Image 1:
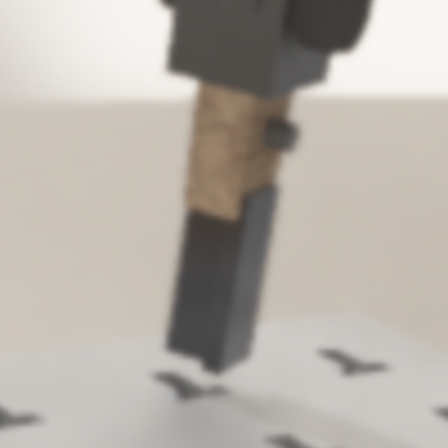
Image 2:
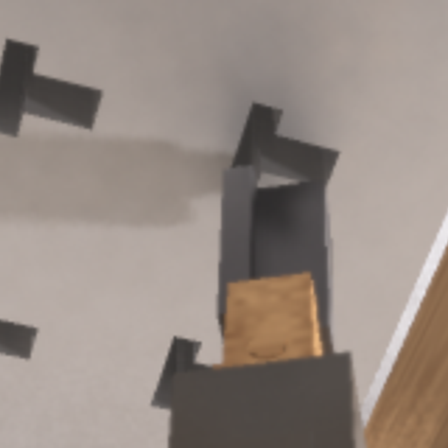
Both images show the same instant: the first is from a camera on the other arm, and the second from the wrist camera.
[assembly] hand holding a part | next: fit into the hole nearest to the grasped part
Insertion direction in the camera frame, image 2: [-0.06, -0.69, 0.72]
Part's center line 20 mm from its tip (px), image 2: (279, 333)
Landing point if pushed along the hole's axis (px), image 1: (200, 382)
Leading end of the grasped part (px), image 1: (202, 357)
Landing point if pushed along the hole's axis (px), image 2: (277, 183)
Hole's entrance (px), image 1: (182, 384)
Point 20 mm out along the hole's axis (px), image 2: (300, 283)

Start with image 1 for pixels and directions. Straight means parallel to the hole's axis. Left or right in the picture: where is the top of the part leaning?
Right

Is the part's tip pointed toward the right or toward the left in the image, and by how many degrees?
Toward the left, 3°
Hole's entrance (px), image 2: (286, 158)
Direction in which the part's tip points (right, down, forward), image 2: [0.00, -0.70, 0.72]
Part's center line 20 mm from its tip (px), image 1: (228, 200)
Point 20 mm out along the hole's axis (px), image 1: (199, 225)

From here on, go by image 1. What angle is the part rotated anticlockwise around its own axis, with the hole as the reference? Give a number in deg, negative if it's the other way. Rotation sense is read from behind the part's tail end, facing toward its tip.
27

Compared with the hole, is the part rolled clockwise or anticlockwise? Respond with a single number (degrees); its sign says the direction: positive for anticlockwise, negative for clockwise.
27
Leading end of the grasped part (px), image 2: (279, 202)

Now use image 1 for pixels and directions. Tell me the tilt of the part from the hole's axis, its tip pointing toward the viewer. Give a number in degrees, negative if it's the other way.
-2

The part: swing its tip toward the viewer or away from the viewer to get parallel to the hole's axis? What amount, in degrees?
2° toward

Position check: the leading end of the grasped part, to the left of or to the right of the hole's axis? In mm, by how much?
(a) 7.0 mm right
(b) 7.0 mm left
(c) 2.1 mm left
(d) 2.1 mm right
d

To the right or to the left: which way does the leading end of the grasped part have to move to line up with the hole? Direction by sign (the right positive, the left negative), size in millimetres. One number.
-2.1

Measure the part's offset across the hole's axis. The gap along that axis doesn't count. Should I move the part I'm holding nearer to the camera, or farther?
I should move it nearer.

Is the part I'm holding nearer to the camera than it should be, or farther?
It's farther than it should be.

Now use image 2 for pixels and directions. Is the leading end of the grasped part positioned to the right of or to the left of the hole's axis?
Left

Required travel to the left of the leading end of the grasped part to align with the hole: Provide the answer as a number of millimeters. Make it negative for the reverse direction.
-1.0

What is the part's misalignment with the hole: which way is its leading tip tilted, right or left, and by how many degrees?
Right, 3 degrees

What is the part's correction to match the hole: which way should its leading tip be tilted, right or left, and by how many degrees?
Left, 3 degrees
